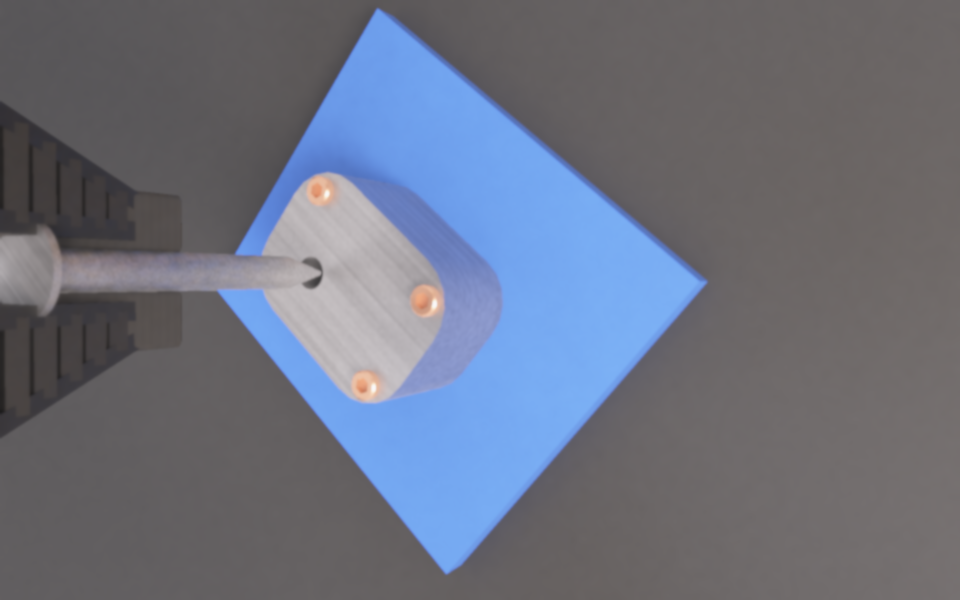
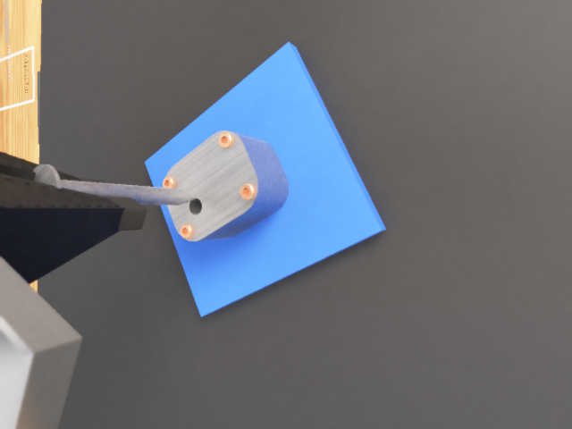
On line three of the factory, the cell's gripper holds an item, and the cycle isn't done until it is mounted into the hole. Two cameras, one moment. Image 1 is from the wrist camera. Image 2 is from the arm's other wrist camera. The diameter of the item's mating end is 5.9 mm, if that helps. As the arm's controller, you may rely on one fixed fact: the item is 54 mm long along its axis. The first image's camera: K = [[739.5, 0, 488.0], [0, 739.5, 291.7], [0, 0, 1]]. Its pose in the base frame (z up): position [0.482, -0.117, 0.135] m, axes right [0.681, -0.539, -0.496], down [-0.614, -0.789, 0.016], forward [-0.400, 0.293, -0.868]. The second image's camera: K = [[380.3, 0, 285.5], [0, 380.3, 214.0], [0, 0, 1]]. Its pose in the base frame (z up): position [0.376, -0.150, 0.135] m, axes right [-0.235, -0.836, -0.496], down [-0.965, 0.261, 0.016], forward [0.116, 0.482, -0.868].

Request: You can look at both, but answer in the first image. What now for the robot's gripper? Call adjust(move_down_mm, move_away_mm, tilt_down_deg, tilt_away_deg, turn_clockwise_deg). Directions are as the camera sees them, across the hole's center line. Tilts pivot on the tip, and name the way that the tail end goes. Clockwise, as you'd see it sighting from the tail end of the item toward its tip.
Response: adjust(0.0, 3.5, 0, 1, 0)
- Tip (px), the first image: [319, 273]
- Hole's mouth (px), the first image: [310, 272]
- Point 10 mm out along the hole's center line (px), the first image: [271, 272]
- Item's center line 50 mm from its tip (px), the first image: [57, 270]
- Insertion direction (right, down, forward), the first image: [0.50, -0.02, 0.87]
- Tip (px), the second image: [195, 197]
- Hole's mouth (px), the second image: [195, 206]
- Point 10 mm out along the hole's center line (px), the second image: [175, 206]
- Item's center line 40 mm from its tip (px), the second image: [95, 193]
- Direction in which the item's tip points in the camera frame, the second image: [0.49, 0.00, 0.87]
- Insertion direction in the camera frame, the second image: [0.50, -0.02, 0.87]
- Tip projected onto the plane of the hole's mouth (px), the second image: [198, 197]
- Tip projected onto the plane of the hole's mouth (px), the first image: [324, 273]
